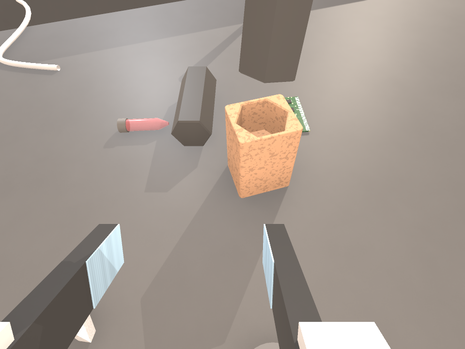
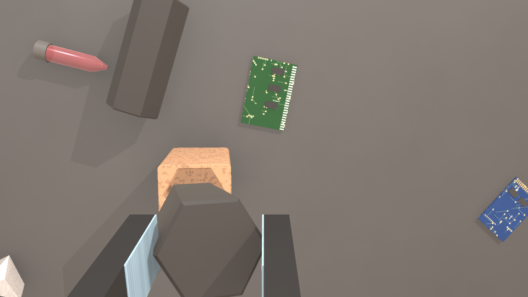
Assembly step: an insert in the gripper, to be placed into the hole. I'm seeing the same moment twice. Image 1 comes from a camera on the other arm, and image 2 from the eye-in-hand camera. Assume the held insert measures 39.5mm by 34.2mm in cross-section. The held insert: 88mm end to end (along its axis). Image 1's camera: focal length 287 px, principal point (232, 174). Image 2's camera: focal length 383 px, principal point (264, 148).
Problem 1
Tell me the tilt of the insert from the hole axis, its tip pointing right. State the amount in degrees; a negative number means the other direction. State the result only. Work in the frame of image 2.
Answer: -6
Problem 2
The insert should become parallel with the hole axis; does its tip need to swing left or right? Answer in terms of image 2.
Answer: right
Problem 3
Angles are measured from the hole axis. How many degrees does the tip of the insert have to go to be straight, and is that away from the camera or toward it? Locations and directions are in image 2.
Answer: 12°, toward the camera
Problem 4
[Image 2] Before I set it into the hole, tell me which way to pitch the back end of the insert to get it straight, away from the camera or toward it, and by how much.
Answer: Away from the camera by 12°
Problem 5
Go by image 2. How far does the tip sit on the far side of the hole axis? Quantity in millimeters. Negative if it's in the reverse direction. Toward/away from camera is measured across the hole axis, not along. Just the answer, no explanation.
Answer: 0
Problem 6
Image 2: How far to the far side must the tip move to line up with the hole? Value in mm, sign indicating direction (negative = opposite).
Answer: 0
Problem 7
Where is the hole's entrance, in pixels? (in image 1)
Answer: (262, 116)
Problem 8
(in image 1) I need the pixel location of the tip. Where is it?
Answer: (268, 71)
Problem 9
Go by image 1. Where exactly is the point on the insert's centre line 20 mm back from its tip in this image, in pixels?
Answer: (273, 37)
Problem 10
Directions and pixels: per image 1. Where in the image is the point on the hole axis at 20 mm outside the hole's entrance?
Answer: (264, 94)
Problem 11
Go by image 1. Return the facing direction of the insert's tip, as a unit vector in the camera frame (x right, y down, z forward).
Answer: [-0.08, 0.75, 0.66]
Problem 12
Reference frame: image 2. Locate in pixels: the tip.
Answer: (192, 213)
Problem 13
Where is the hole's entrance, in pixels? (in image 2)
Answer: (195, 195)
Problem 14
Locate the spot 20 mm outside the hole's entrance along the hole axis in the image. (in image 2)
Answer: (192, 204)
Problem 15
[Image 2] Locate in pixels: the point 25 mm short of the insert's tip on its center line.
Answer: (196, 220)
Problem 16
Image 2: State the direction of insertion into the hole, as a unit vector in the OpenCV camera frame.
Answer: [-0.11, -0.16, 0.98]
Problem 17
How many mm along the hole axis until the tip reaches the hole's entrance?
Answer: 37 mm
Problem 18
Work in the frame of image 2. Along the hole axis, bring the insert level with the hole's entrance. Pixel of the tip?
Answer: (196, 195)
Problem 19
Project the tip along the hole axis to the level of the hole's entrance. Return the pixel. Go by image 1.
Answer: (264, 116)
